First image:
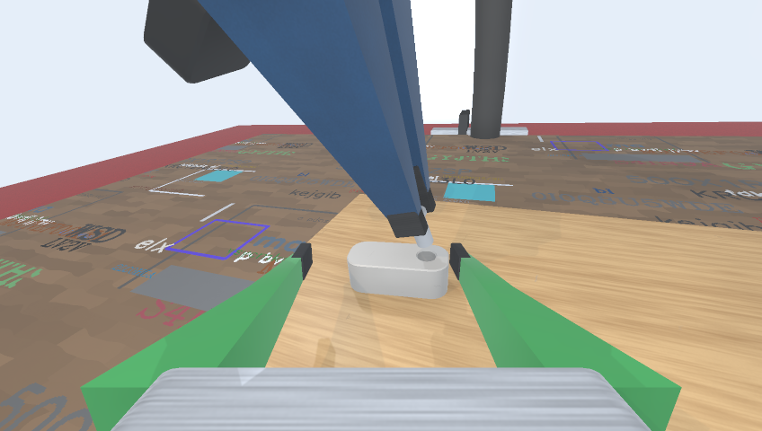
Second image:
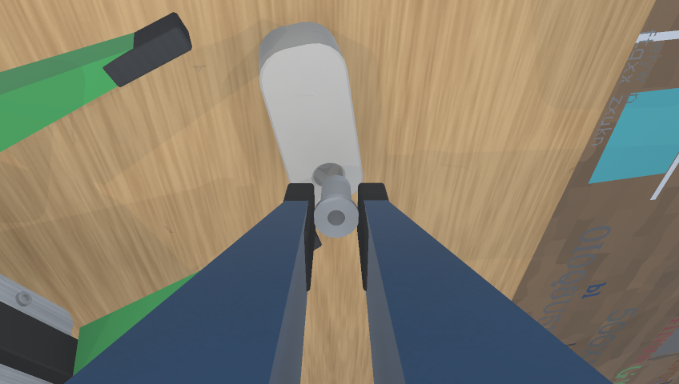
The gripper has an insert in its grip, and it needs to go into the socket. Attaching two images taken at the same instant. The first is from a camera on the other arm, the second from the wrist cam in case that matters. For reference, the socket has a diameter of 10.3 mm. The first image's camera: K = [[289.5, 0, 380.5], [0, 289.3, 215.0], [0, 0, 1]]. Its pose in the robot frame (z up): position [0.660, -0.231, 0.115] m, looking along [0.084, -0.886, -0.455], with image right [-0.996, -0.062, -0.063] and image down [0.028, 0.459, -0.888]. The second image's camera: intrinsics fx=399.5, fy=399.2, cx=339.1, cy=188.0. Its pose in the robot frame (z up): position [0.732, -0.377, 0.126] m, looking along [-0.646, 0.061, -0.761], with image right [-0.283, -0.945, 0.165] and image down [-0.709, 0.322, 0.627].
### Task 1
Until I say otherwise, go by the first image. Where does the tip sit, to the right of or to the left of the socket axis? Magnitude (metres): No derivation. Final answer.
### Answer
Left, 0.001 m
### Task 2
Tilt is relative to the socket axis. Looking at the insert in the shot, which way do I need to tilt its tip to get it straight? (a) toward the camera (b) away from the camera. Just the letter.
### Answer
a
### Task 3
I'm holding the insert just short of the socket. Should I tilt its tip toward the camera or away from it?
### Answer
Toward the camera.
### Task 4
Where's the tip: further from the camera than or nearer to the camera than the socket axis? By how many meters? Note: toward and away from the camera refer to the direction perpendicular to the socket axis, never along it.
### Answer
Further, 0.001 m
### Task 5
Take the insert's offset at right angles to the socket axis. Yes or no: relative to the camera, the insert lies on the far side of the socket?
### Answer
Yes
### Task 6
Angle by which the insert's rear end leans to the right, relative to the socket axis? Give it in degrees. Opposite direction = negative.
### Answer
-17
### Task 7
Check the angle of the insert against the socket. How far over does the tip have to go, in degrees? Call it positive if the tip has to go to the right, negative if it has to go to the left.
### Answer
-17°
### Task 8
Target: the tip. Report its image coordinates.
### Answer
[425, 242]
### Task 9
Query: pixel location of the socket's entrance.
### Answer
[426, 255]
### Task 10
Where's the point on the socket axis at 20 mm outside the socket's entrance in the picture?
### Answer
[426, 224]
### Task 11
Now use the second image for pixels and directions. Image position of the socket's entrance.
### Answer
[328, 176]
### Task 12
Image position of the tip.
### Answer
[336, 188]
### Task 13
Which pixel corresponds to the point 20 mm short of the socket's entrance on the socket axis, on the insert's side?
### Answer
[338, 216]
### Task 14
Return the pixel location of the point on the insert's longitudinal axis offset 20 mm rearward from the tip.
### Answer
[336, 217]
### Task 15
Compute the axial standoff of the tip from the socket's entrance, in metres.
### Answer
0.008 m
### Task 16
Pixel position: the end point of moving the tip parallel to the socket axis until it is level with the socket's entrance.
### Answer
[332, 174]
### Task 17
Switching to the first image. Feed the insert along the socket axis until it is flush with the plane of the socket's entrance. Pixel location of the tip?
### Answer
[425, 253]
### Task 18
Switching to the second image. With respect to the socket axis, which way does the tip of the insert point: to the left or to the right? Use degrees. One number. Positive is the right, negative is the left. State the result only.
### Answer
6
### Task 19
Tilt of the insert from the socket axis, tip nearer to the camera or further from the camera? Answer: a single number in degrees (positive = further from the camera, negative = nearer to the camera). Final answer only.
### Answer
17
